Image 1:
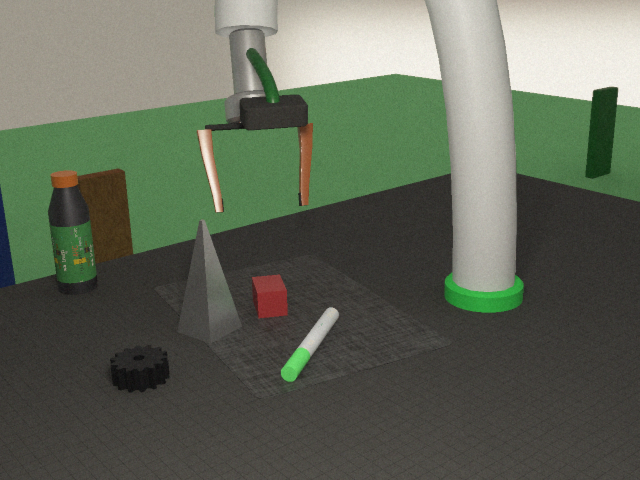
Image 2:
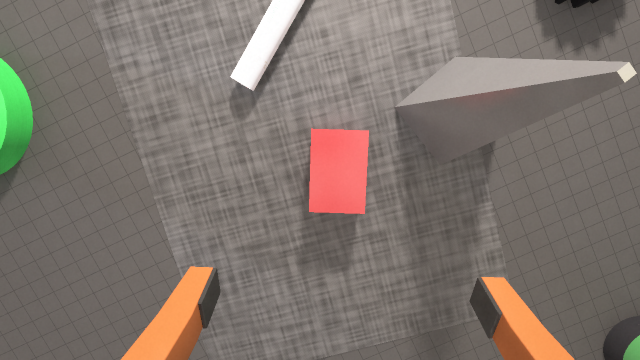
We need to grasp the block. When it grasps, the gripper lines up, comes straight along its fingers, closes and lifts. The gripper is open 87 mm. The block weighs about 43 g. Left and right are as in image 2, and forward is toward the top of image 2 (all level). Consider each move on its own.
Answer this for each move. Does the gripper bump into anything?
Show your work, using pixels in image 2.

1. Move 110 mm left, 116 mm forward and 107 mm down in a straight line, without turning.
Path of the gripper's tip: (346, 284) to (161, 33)
Height above the table: 110 mm to 2 mm
After 165 mm, a finger hits the marker at (251, 65).
Answer: Yes

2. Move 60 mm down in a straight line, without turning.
Path of the gripper's tip: (346, 284) to (337, 233)
Height above the table: 110 mm to 50 mm
Nothing is in the way.
Answer: No

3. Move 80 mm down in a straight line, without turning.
Path of the gripper's tip: (346, 284) to (335, 223)
Height above the table: 110 mm to 29 mm
Nothing is in the way.
Answer: No
